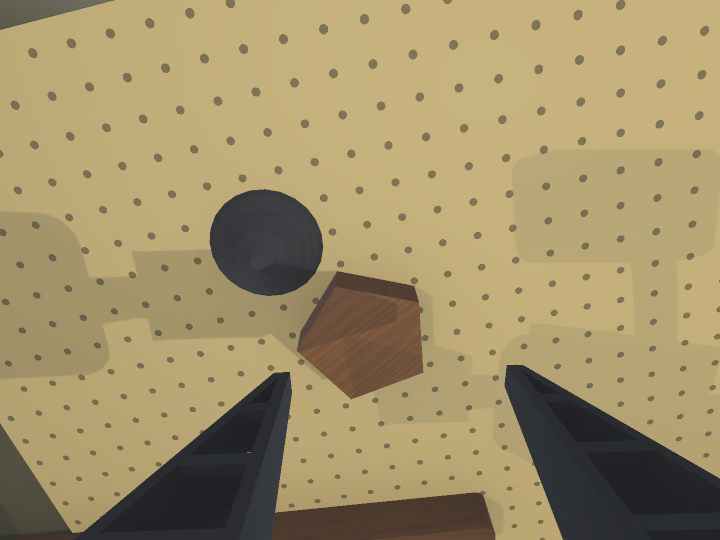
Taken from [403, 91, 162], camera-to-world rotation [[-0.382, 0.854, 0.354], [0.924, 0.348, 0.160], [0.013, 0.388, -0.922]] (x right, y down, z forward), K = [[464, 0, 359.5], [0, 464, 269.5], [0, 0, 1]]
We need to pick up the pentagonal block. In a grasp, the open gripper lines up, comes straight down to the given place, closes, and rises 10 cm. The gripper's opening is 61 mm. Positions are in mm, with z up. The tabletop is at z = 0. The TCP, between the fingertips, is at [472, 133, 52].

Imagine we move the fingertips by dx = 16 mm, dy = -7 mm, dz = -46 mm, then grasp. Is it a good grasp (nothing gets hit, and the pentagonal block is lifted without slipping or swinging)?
Yes.

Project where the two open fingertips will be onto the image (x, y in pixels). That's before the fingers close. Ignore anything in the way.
[274, 335] and [432, 330]
